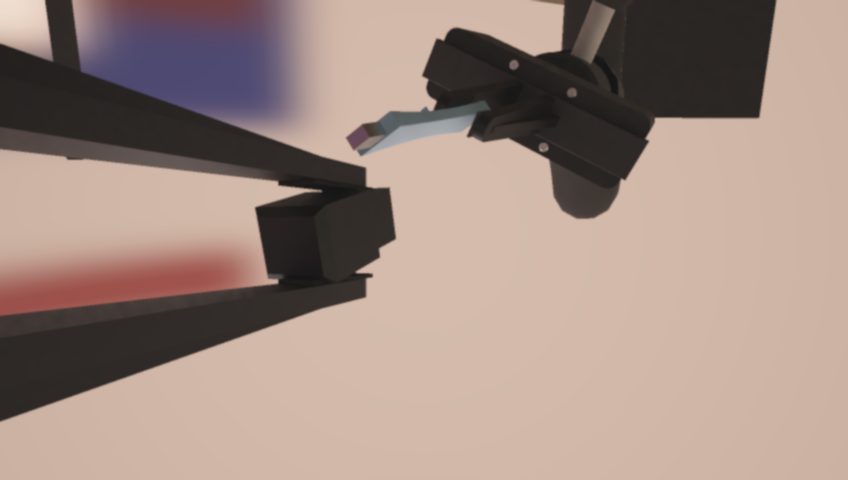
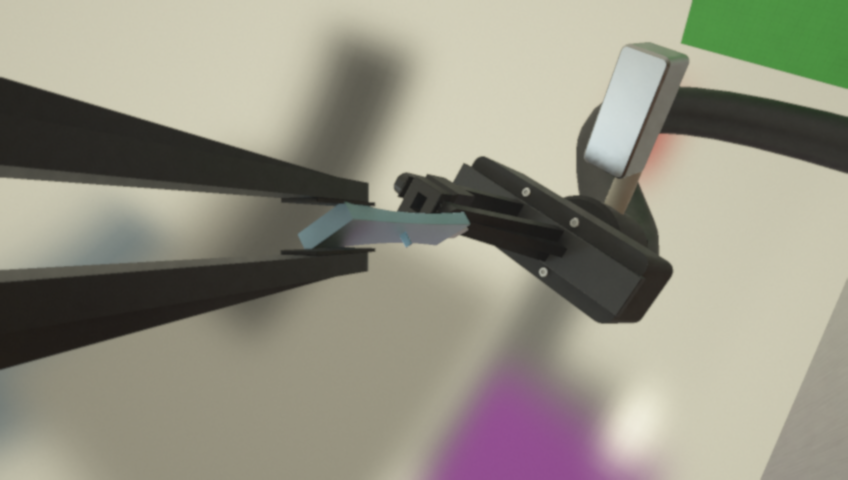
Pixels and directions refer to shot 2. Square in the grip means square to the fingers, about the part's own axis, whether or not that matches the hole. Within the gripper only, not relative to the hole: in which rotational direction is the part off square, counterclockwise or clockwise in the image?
Counterclockwise
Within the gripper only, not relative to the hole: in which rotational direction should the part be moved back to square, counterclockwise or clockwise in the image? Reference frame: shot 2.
Clockwise
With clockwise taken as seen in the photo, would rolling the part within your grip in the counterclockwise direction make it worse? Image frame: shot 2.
Yes
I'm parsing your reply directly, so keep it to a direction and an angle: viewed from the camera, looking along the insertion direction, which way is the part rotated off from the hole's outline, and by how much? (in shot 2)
clockwise 28°
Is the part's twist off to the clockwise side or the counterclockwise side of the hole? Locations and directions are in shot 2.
clockwise
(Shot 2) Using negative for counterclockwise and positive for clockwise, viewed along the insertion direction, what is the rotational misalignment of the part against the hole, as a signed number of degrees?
+28°
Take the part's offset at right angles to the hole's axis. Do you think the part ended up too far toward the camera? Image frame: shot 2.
Yes
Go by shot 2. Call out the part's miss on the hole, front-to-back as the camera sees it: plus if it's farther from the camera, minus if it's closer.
-18 mm
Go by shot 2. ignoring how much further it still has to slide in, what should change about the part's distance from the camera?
make it farther
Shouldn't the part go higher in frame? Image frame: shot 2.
Yes
